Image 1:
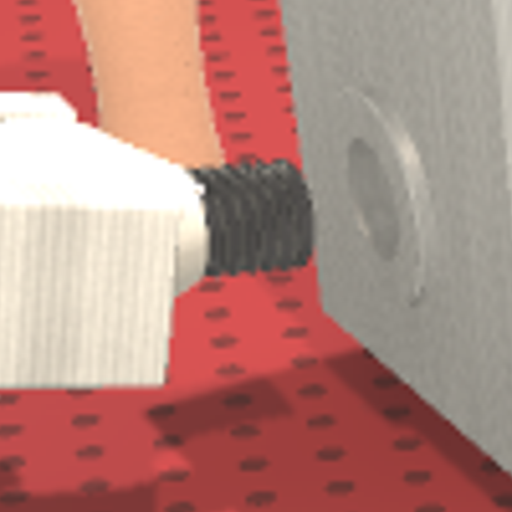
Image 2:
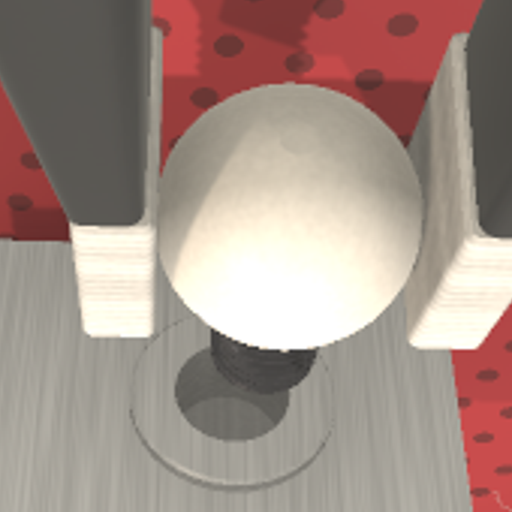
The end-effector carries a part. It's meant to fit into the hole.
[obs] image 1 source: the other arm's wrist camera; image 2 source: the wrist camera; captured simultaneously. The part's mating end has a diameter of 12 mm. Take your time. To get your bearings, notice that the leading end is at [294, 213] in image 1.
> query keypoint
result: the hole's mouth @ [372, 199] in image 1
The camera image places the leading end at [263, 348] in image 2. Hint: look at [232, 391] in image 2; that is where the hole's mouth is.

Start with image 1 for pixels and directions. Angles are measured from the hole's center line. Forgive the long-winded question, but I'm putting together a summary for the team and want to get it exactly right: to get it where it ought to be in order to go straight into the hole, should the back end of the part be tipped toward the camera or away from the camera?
Away
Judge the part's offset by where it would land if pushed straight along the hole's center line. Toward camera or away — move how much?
3.0 mm toward the camera.
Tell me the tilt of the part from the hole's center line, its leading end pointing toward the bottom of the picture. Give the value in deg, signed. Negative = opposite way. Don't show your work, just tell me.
6.4
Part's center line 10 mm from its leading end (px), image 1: [204, 223]
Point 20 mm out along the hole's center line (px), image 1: [194, 239]
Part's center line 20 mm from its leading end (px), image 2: [279, 254]
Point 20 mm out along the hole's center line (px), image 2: [244, 287]
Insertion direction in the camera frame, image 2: [0.03, 0.61, 0.79]
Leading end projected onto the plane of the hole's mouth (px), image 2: [257, 385]
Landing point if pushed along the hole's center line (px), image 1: [362, 198]
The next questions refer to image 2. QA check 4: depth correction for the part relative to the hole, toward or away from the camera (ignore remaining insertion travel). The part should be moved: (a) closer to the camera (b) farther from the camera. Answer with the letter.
a
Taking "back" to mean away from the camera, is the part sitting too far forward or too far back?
too far back
